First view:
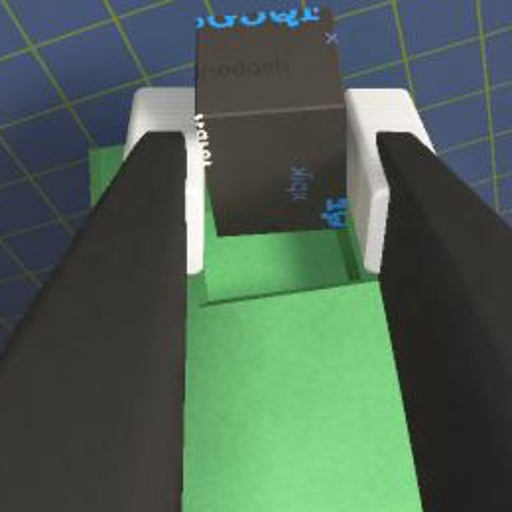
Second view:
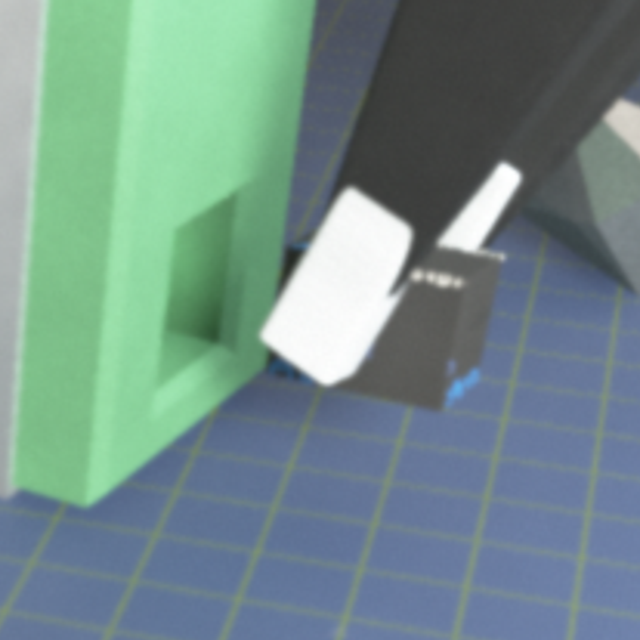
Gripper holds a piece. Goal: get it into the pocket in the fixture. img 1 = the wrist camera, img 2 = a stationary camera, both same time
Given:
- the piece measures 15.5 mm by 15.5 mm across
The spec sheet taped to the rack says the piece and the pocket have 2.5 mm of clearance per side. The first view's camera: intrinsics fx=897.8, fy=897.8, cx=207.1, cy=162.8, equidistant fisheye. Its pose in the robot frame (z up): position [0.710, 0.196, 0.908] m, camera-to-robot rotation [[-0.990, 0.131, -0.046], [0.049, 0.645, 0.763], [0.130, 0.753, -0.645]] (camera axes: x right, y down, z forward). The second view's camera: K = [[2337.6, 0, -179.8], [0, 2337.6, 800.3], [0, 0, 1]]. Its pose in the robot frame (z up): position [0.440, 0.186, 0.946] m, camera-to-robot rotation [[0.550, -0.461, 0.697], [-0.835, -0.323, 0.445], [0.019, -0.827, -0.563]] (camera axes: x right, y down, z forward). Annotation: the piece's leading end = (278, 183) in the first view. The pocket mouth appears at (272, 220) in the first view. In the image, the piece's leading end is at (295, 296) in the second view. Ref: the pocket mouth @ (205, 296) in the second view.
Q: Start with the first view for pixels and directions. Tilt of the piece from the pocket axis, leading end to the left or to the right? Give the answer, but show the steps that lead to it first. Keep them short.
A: Leading end at (278, 183)
20 mm back along its center line: (268, 70)
If it were straight, that would be at (280, 67)
The difference has a component of 12.0 px to the left
At about 9.22 px/mm, that's 12.0 / 9.22 = 1.3 mm
Its rear end leans asin(1.3 / 20) = 4° that way, so its leading end points to the right
Final answer: Right

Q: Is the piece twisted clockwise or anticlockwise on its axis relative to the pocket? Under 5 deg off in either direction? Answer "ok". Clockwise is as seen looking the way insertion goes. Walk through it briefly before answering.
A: Across its leading end, its midline runs from (216, 187) to (339, 178)
Matched to the pocket, that would run from (217, 194) to (338, 172)
So it's rolled about 7° clockwise
Final answer: Clockwise

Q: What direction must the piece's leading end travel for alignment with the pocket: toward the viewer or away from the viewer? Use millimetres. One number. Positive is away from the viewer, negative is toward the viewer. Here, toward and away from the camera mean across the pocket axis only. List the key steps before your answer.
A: The first view: leading end at (278, 183), pocket at (272, 220)
The second view: leading end at (295, 296), pocket at (205, 296)
Let g be the gap along the axis, d the offset away from the first view's camera, and s the offset to the right in the first view
s ≈ 0.7 mm
In the first view it looks 4.7 mm out along the axis: 0.59 g + 0.8 d = 4.7
In the second view it looks 10.4 mm out along the axis: 0.93 g + 0.08 d - 0.36 s = 10.4
Solving: g = 11.7 mm, d = -2.7 mm
Final answer: 2.7

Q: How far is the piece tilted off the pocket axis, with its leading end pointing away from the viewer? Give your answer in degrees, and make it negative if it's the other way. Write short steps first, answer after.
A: If it were straight, the piece would be seen about 39° from end-on
It's seen about 38° from end-on
Its rear end leans 39 - 38 = 1° toward the viewer, so its leading end points away from the viewer
Final answer: 1
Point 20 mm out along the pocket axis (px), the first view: (273, 121)
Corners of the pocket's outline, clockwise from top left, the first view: (189, 173), (329, 155), (362, 271), (208, 294)
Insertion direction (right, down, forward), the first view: [0.05, 0.64, 0.76]
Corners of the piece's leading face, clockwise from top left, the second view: (285, 244), (327, 221), (305, 345), (263, 373)
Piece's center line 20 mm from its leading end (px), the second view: (457, 330)
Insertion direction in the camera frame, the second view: [-0.84, -0.32, 0.45]
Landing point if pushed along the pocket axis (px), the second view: (207, 275)
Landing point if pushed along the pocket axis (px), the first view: (277, 237)
